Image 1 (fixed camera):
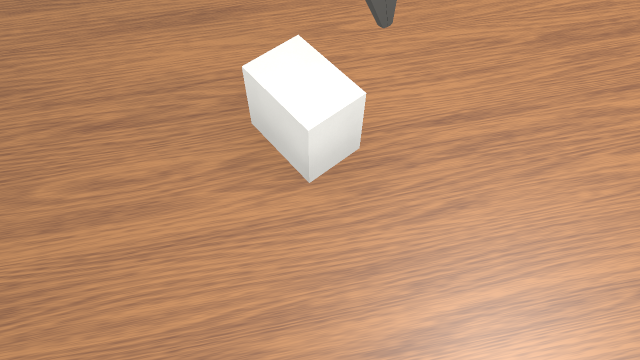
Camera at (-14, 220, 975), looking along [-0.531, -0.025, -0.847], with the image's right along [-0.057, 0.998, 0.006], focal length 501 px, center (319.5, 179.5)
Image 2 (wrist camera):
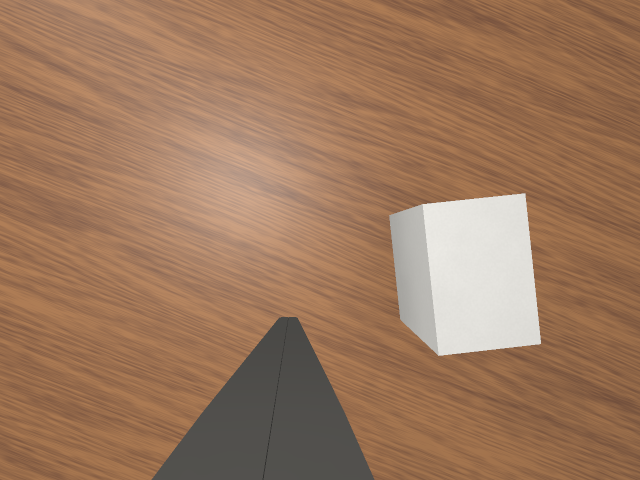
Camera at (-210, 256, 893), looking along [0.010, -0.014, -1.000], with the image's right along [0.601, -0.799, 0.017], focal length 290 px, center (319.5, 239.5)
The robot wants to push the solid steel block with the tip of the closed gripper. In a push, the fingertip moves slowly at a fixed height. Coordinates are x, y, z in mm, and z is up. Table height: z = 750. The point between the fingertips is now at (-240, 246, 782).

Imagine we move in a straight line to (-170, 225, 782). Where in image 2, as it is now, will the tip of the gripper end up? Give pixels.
(441, 205)

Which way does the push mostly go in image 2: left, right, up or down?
right

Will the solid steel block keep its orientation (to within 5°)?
No

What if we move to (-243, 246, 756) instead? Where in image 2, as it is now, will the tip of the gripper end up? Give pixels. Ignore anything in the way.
(290, 309)
